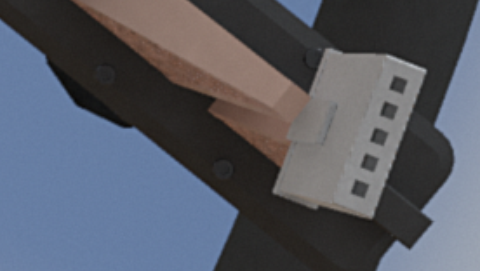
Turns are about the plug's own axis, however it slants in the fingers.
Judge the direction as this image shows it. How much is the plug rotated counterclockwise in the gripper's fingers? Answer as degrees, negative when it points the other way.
+18
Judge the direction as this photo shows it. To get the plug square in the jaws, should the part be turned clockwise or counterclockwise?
clockwise
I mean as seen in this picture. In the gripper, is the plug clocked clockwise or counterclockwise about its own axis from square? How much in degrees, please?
counterclockwise, 18 degrees
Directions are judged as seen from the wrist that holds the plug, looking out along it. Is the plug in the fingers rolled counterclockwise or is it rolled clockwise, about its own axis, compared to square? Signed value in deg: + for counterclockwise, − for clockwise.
-18
